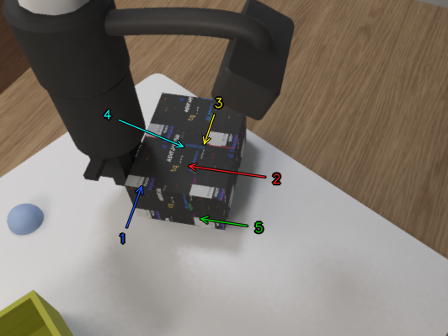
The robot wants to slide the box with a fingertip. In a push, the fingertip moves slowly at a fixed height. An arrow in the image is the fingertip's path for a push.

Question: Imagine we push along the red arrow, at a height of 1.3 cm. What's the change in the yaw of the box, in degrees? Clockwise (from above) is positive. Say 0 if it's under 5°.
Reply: 0
